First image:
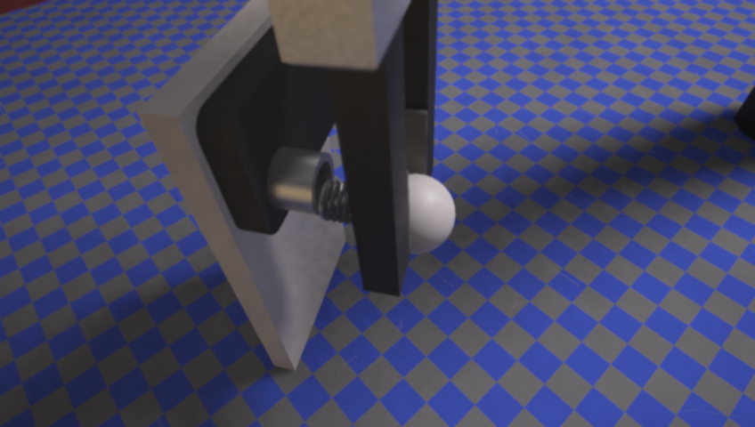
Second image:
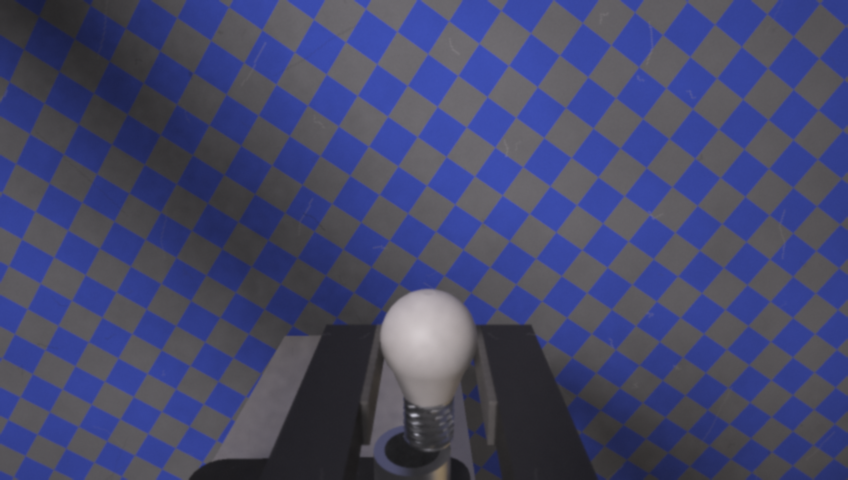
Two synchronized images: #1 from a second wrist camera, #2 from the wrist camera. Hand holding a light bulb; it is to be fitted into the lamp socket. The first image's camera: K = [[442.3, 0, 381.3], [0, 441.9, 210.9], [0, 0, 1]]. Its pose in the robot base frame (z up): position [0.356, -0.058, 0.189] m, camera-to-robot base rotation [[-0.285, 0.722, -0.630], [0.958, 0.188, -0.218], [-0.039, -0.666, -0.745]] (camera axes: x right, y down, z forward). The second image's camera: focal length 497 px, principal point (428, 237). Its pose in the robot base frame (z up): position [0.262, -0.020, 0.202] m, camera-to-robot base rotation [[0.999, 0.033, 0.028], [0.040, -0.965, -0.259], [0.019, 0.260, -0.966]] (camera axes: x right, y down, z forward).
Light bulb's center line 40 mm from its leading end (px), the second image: (428, 300)
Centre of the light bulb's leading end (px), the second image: (428, 436)
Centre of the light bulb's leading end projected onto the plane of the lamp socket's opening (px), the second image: (428, 442)
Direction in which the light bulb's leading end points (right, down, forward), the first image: [-0.97, -0.16, 0.19]
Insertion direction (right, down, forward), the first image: [-0.97, -0.16, 0.19]
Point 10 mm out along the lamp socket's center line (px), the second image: (411, 416)
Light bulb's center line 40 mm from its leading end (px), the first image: (447, 219)
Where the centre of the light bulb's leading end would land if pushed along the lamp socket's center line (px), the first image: (319, 198)
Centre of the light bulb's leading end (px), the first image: (325, 199)
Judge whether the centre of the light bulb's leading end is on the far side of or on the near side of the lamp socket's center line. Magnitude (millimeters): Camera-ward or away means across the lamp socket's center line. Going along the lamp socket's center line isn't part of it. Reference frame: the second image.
Far side, 2.2 mm
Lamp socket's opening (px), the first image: (323, 184)
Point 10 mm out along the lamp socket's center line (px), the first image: (352, 188)
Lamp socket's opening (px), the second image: (412, 448)
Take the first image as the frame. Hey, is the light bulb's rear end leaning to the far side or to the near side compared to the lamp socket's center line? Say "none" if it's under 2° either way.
none
